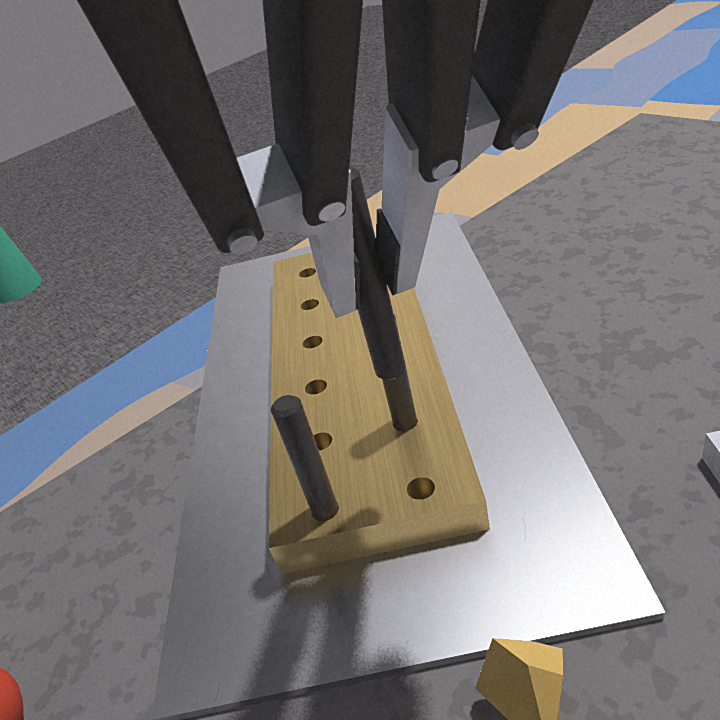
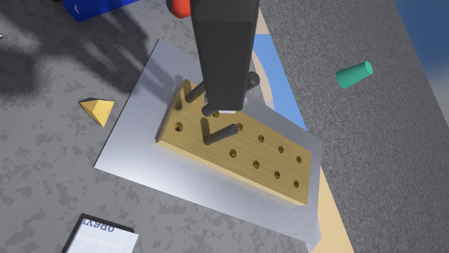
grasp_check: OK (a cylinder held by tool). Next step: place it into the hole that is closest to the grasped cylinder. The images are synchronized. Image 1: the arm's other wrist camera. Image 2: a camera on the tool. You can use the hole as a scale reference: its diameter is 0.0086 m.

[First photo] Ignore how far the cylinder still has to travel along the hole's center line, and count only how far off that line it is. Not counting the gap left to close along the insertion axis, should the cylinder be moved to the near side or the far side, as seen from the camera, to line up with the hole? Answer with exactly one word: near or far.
near
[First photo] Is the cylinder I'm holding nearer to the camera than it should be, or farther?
It's farther than it should be.
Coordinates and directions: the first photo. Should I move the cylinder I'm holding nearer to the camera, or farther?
I should move it nearer.
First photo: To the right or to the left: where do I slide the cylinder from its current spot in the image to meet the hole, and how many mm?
To the right, 1 mm
